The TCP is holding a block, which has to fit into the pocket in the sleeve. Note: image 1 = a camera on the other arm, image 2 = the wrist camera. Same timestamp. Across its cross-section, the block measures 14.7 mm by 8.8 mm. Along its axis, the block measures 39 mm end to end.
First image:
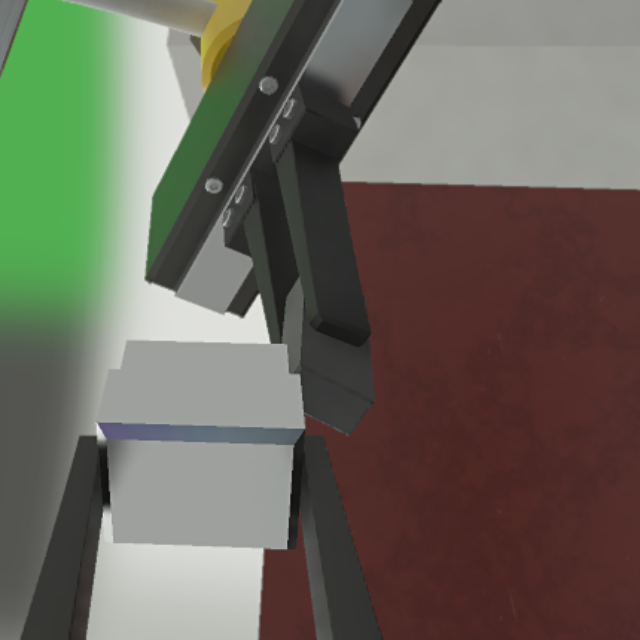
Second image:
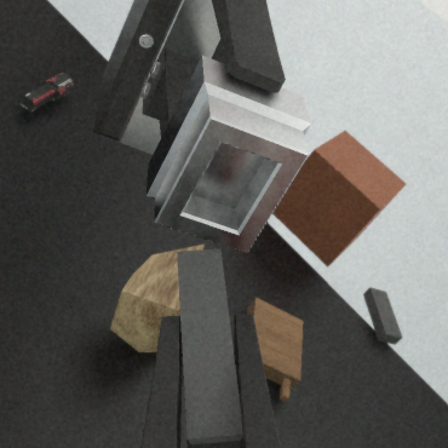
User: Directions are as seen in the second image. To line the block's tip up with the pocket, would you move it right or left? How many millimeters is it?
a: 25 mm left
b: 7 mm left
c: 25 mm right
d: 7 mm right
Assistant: d
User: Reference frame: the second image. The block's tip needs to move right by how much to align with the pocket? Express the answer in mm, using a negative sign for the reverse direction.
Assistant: 7
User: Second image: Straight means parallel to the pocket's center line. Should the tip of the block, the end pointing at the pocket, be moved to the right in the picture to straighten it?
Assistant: Yes
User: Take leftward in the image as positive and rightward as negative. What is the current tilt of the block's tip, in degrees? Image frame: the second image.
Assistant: 2°
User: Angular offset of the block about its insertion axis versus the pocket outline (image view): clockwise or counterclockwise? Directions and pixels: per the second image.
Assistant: counterclockwise
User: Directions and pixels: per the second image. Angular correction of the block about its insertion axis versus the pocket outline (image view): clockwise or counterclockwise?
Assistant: clockwise
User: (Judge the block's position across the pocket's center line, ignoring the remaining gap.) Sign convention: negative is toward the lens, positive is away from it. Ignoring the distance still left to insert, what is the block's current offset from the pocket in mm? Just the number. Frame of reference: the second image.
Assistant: 20
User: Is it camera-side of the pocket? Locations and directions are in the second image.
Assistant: No.
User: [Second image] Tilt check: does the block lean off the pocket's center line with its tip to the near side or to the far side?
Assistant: Near side
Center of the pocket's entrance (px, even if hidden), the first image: (206, 390)
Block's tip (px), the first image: (325, 402)
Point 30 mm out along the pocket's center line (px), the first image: (212, 295)
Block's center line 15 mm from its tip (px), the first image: (325, 356)
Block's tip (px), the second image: (199, 272)
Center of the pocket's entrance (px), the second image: (230, 189)
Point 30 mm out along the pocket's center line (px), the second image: (243, 303)
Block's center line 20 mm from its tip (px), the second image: (206, 357)
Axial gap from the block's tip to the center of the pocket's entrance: 1 mm
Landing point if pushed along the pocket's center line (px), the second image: (199, 268)
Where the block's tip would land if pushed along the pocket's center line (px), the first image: (325, 406)
